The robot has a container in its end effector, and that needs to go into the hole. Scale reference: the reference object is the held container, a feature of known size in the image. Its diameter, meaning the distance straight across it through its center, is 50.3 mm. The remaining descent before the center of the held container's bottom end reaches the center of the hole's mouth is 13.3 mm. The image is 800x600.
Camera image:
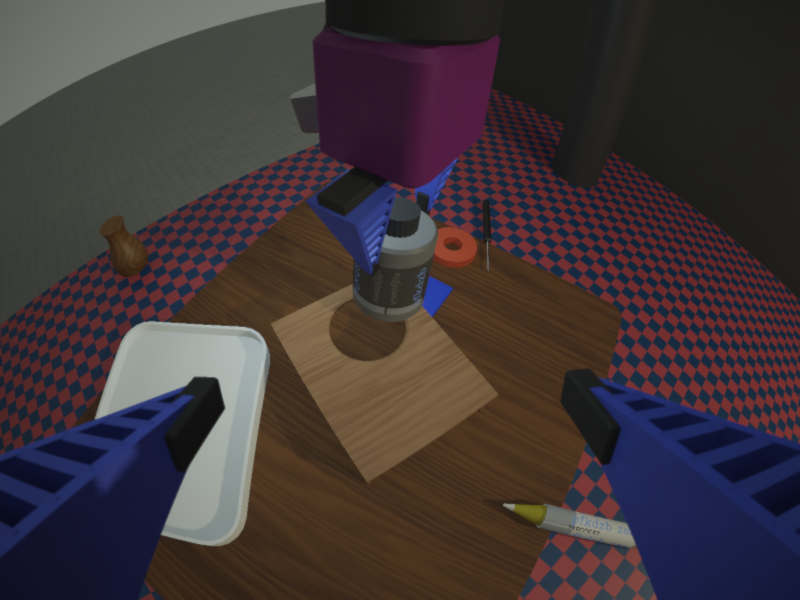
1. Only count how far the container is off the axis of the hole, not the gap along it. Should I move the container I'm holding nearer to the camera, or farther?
I should move it nearer.

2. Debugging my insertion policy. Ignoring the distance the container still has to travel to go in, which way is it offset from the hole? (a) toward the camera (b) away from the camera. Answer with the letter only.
b

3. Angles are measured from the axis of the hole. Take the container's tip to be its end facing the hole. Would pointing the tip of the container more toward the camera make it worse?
Yes

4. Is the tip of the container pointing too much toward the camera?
Yes

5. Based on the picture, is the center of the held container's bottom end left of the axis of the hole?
No

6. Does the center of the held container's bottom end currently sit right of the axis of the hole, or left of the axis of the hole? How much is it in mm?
Right, 14 mm

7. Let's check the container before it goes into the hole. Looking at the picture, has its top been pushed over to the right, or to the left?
Right
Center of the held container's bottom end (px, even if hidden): (388, 296)
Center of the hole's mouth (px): (367, 325)
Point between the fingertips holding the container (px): (398, 242)
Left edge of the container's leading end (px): (355, 294)
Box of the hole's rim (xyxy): [329, 295, 406, 359]
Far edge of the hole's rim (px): (368, 295)
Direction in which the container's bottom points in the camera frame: [-0.11, 0.67, 0.73]
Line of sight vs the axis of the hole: 33.7°
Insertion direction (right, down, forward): [-0.05, 0.61, 0.79]
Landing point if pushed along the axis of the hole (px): (387, 307)
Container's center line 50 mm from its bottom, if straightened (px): (390, 245)
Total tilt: 6.0°
